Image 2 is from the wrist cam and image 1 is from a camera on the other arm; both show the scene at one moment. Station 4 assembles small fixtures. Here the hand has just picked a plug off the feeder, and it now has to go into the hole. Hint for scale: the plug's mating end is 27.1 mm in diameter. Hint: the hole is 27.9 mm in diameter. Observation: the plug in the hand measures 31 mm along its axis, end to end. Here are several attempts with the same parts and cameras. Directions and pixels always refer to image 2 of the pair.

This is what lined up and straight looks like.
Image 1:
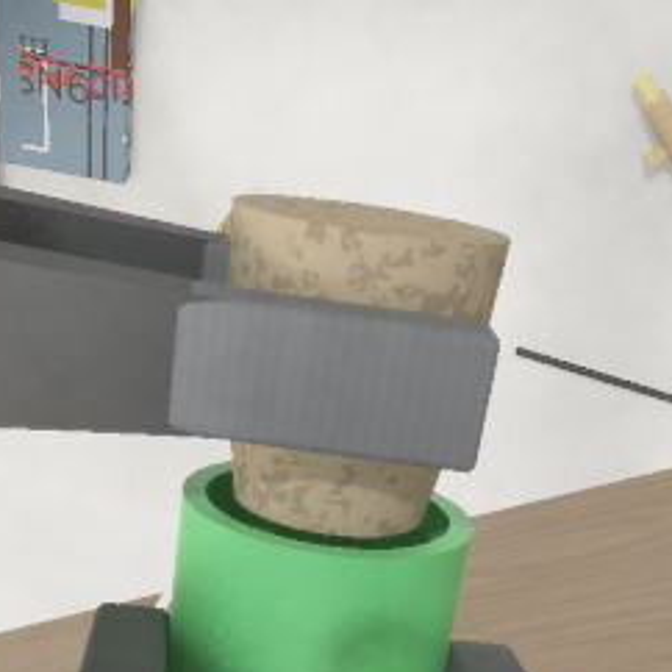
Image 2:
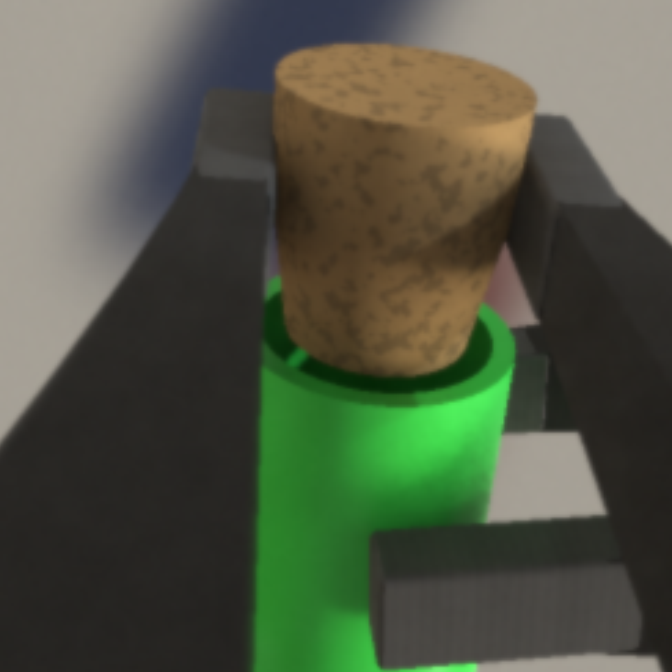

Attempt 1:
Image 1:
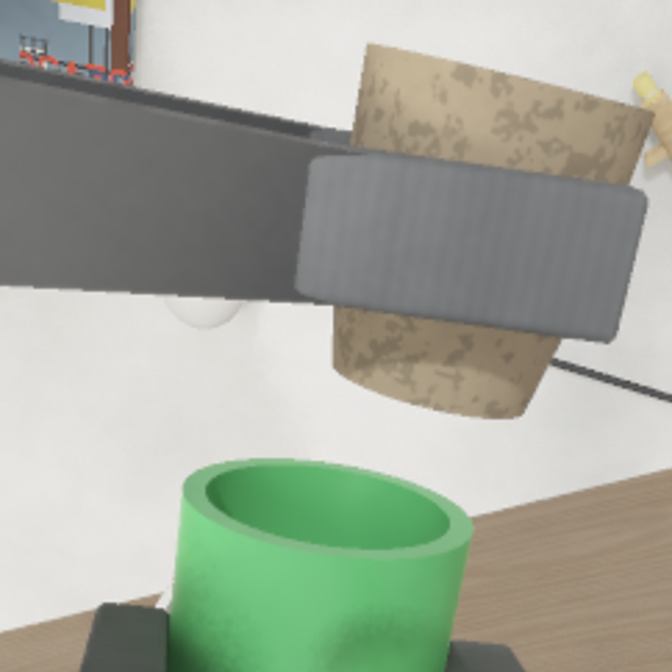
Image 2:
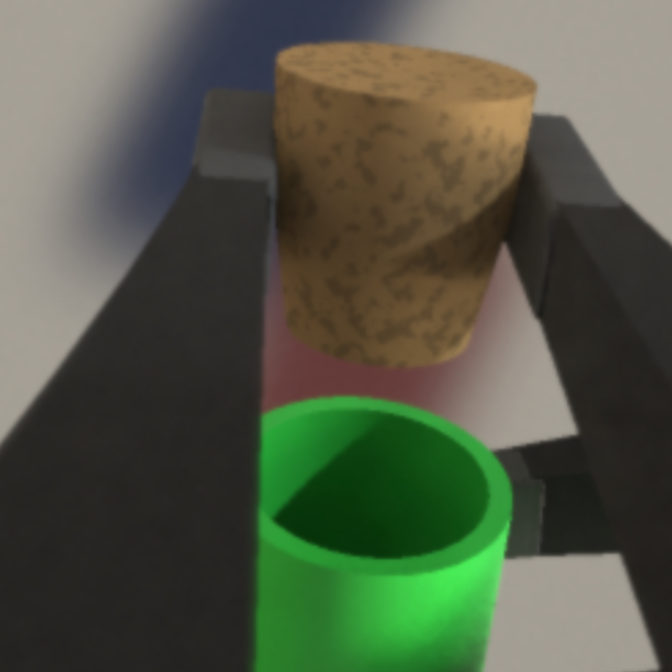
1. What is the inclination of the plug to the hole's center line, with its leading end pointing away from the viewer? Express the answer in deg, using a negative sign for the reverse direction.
-5

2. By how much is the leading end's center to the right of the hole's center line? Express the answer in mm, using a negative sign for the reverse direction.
-1.1
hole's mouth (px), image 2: (367, 476)
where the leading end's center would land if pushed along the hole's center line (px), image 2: (364, 432)

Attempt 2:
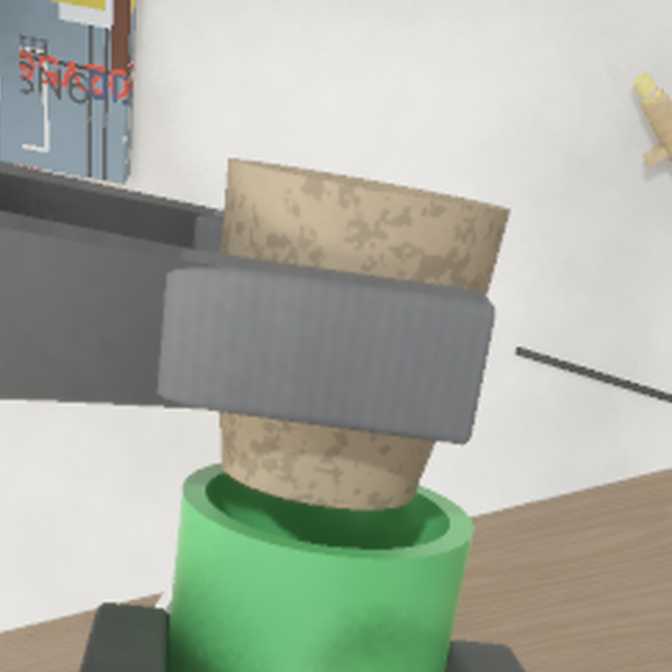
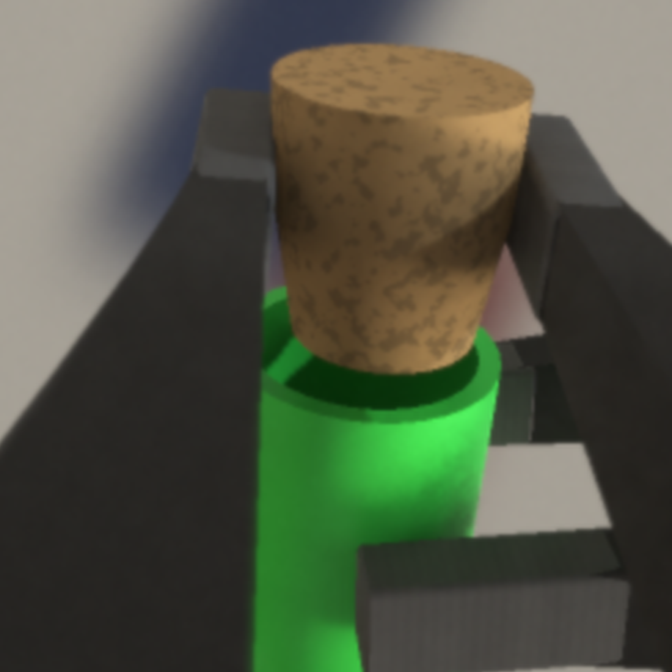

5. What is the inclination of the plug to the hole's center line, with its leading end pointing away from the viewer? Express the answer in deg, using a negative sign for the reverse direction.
-1

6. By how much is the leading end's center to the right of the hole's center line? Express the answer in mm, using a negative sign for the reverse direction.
2.0
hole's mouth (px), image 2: (363, 344)
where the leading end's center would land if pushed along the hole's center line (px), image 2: (379, 352)

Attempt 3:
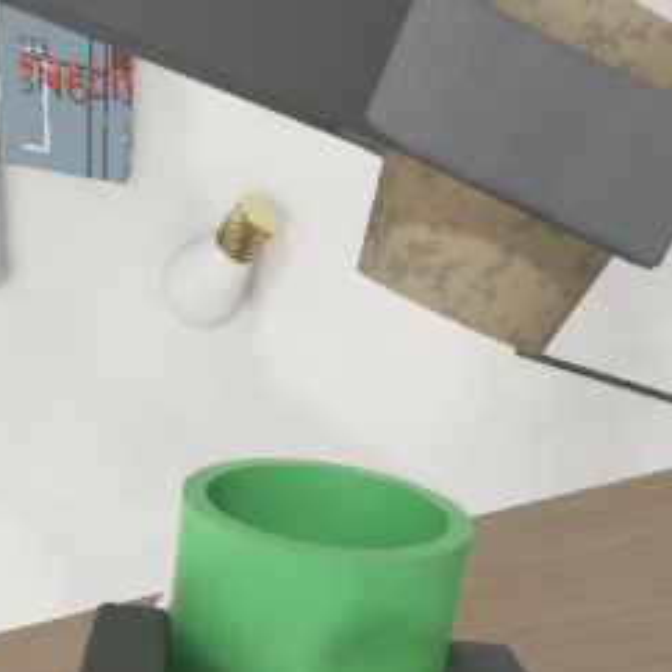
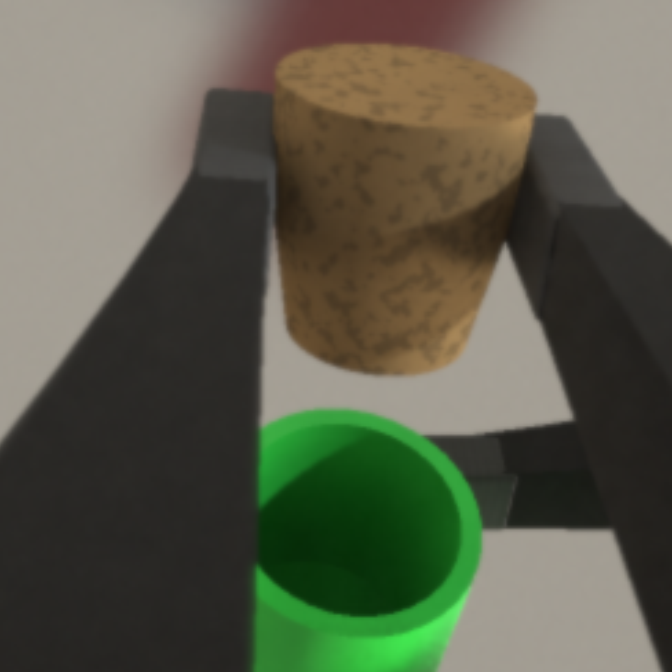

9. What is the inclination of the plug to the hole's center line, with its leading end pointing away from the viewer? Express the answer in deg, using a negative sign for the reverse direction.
-15

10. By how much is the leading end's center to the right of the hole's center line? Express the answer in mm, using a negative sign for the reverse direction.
-2.9
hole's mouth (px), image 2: (350, 513)
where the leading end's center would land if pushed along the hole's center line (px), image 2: (344, 450)
